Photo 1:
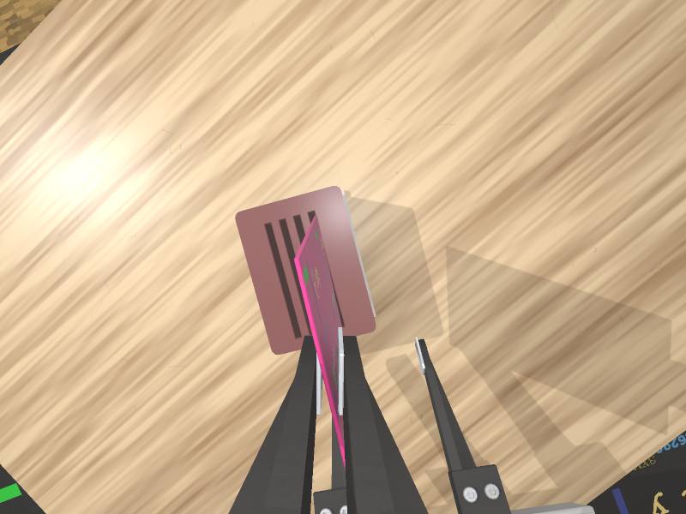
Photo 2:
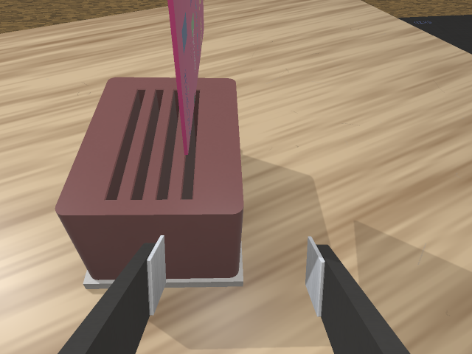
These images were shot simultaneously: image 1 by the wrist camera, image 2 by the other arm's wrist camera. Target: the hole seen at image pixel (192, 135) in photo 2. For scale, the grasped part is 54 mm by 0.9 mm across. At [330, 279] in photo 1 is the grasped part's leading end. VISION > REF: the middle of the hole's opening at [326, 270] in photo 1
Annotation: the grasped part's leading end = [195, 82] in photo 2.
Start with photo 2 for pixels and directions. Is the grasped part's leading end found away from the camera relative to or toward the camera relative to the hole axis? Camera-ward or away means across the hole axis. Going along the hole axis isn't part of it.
Toward
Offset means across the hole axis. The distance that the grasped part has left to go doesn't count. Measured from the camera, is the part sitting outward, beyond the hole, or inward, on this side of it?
Inward
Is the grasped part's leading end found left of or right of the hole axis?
Right
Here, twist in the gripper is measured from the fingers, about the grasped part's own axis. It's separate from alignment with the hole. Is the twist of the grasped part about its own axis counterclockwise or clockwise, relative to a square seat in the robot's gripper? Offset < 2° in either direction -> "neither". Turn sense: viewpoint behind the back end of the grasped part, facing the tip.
Counterclockwise
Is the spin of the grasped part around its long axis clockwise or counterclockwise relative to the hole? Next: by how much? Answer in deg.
3° clockwise
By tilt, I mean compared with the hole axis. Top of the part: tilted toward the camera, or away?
Toward
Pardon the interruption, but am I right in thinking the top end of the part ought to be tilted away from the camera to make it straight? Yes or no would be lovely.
Yes
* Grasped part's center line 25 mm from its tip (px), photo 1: [330, 297]
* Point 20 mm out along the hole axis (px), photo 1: [323, 274]
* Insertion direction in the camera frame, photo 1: [0.06, -0.07, 1.00]
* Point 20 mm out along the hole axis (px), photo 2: [188, 82]
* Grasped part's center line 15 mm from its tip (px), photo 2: [193, 35]
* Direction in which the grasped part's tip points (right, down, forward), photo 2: [-0.05, 0.58, 0.81]
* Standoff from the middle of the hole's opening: 21.5 mm
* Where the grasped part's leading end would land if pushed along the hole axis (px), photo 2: [199, 140]
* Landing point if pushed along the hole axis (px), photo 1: [332, 274]
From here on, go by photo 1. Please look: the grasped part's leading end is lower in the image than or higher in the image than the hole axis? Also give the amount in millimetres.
1.8 mm lower
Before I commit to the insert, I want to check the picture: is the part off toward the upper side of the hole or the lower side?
It's off toward the lower side in the picture.
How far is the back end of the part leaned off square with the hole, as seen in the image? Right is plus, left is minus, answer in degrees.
3°
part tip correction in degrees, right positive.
3
